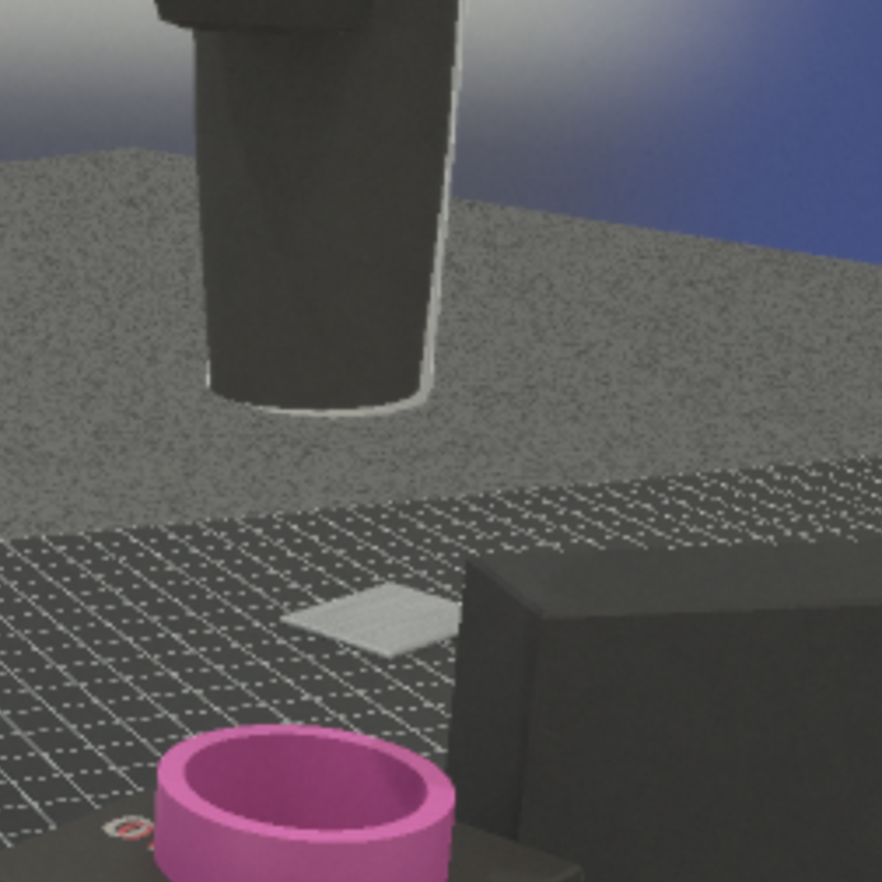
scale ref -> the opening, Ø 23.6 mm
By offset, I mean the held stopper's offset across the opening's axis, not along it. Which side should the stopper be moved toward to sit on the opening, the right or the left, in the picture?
right
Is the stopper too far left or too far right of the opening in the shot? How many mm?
Left, 1.9 mm
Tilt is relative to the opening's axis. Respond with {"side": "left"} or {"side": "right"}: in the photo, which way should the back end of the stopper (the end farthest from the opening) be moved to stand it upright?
{"side": "right"}
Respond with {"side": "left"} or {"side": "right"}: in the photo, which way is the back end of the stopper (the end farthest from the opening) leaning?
{"side": "left"}
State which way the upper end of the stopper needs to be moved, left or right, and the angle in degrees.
Right, 2 degrees
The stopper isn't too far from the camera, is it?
Yes, it is.
